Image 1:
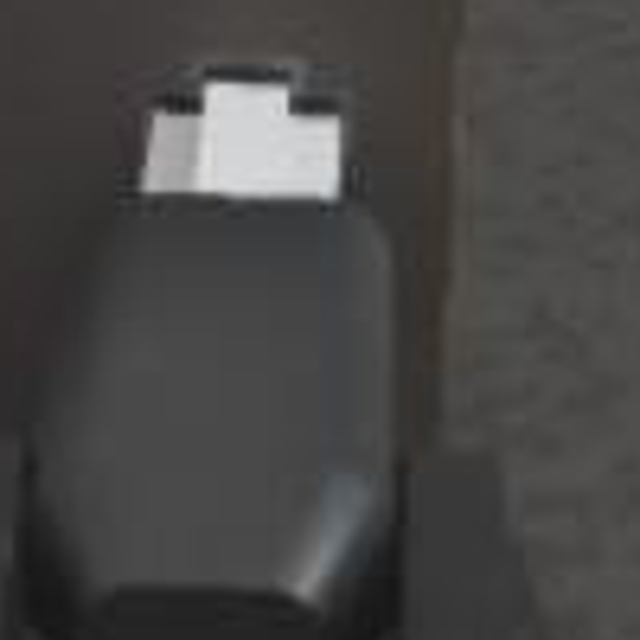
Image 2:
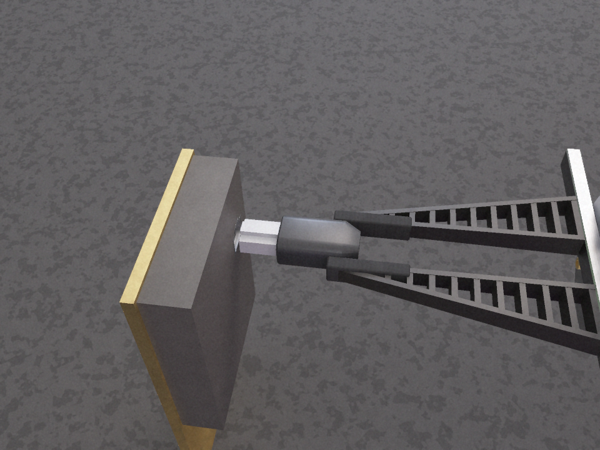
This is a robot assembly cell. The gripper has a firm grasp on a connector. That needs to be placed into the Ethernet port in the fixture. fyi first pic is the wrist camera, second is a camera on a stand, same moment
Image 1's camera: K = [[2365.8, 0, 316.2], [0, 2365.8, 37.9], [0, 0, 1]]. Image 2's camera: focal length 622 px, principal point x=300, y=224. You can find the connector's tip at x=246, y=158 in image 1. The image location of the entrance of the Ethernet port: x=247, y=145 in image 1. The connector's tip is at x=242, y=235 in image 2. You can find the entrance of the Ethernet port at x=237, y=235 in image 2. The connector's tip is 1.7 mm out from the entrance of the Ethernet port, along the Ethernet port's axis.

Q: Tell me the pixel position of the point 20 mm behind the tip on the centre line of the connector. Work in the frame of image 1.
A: x=230, y=340
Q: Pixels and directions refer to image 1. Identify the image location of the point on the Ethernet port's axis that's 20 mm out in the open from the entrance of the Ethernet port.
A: x=232, y=324
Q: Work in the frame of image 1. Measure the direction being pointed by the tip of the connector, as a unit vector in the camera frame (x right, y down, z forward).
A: [0.02, -0.47, 0.88]
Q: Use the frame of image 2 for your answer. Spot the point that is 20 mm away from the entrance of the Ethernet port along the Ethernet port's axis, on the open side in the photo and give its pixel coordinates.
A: x=288, y=240
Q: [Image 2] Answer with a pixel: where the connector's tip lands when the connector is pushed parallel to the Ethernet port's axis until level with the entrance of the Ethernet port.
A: x=237, y=235
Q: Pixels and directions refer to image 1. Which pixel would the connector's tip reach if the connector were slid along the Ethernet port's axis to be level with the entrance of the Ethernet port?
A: x=247, y=144
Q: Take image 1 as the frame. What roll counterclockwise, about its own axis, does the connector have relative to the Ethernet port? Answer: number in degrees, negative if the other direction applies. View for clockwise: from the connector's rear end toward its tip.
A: 0
